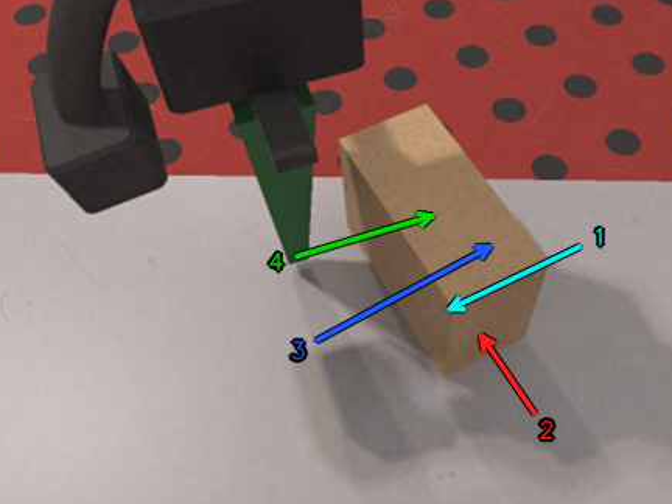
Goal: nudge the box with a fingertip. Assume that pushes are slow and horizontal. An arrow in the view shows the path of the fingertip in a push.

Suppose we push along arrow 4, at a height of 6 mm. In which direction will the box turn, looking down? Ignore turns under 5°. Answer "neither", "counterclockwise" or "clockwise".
clockwise
